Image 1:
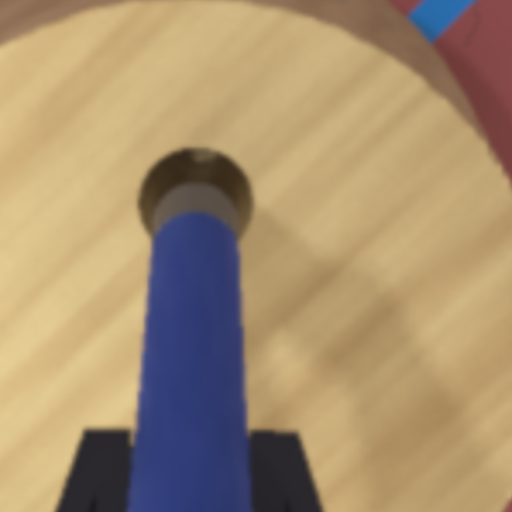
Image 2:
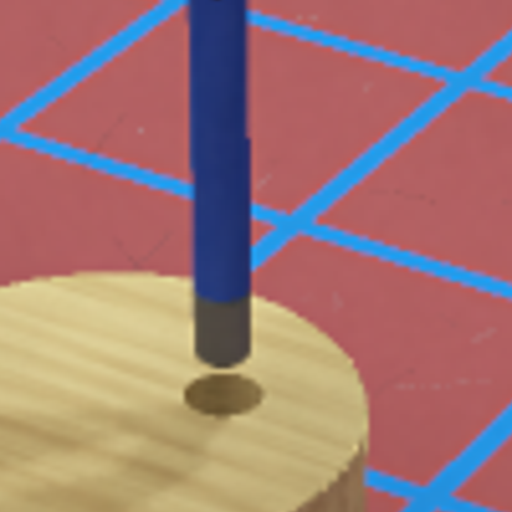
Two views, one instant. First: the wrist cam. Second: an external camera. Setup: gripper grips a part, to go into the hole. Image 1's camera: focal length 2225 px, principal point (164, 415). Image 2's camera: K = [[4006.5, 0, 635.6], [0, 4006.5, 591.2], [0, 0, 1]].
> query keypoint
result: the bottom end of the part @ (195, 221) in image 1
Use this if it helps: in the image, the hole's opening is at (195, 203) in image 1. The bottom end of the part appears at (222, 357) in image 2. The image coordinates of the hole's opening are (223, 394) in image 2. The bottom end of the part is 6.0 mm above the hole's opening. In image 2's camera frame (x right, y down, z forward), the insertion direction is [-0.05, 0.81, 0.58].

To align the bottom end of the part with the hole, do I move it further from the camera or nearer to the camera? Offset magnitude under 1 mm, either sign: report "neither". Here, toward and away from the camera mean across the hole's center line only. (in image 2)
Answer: neither
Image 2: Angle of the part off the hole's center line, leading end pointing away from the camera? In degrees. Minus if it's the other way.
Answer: 0
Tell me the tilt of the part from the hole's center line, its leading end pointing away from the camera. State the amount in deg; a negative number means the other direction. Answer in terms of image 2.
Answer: 0
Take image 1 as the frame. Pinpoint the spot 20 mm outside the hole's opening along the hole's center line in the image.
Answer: (194, 263)
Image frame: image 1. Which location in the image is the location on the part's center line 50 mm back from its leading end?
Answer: (191, 408)
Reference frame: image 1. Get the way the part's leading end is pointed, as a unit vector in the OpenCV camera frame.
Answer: [0.02, -0.35, 0.94]
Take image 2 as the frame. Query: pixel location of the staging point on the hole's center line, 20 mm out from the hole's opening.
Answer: (222, 269)
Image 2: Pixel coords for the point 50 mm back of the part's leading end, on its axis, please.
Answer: (218, 30)
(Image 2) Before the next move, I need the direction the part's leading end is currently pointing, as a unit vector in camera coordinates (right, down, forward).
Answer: [-0.05, 0.81, 0.58]
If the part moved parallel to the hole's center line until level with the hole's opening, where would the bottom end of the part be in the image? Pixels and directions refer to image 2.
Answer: (222, 394)
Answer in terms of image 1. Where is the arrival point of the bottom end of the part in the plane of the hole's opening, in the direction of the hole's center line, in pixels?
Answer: (196, 204)
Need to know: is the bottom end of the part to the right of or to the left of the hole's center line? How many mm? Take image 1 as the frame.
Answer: 0.0 mm
